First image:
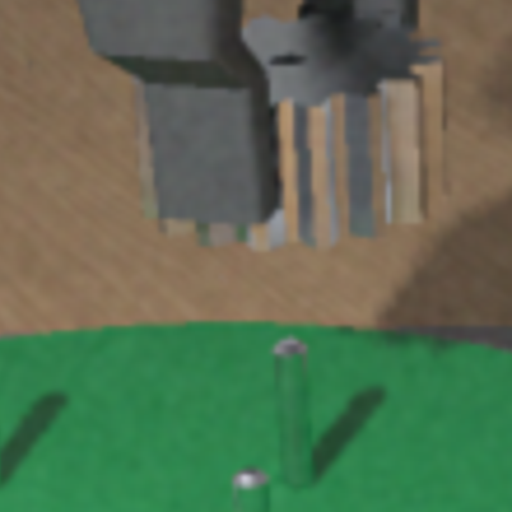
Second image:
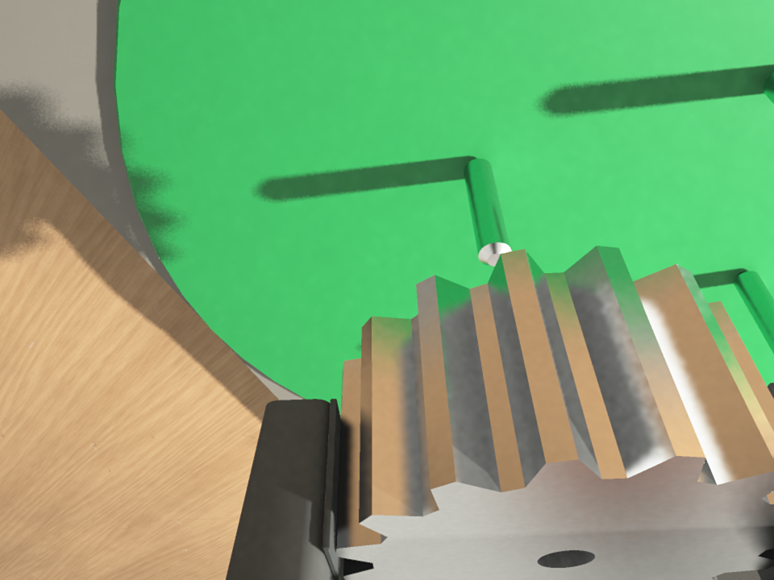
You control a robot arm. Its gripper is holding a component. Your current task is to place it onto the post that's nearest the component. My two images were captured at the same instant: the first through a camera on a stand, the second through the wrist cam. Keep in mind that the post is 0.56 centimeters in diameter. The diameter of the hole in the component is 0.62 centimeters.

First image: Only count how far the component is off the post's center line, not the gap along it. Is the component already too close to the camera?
Yes

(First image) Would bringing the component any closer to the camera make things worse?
Yes

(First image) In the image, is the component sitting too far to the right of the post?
Yes
